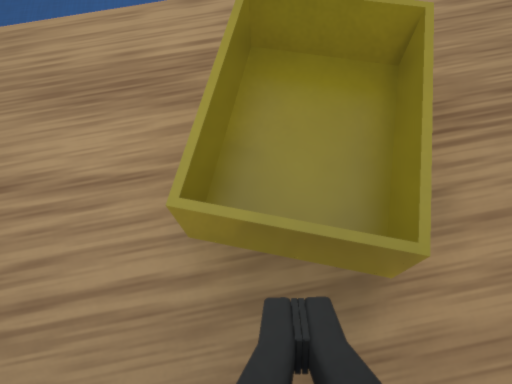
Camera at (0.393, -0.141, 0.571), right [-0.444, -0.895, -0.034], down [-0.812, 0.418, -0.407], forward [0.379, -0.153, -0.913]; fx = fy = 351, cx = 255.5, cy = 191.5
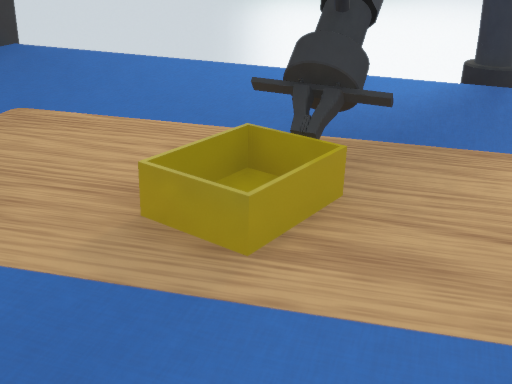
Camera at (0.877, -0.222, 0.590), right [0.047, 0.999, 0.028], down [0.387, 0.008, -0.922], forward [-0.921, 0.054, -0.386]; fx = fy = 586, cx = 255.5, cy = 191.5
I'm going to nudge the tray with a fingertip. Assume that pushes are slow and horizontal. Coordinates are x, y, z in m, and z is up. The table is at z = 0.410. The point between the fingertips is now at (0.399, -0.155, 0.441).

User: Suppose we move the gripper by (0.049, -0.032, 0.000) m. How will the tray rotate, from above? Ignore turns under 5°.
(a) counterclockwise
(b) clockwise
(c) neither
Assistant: c
